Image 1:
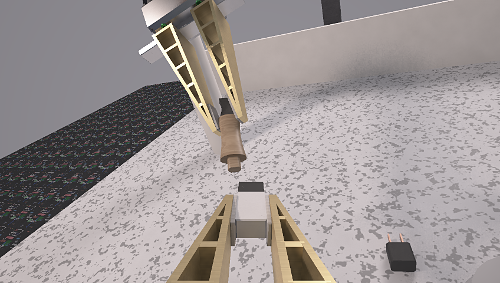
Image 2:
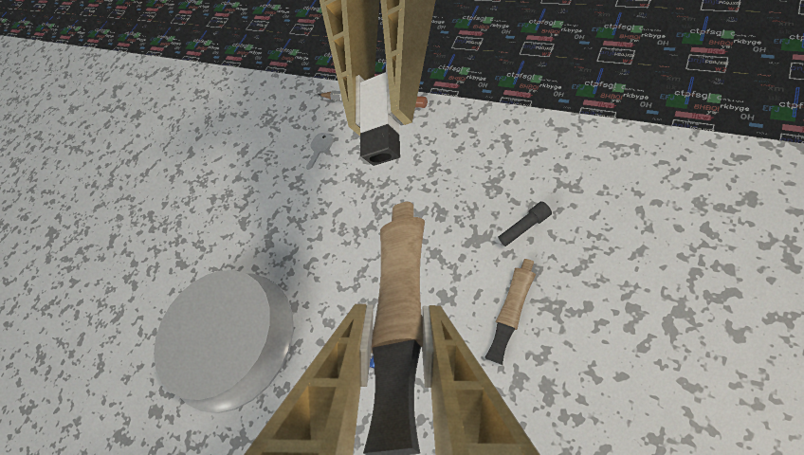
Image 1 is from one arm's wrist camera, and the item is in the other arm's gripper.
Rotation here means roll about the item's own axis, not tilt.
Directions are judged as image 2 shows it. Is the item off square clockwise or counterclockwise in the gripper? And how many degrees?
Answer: Counterclockwise, 27°
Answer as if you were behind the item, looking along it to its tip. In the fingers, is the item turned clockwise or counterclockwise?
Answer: Counterclockwise
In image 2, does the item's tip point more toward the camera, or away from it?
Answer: Away
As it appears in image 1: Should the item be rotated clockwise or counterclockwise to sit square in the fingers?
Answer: Counterclockwise
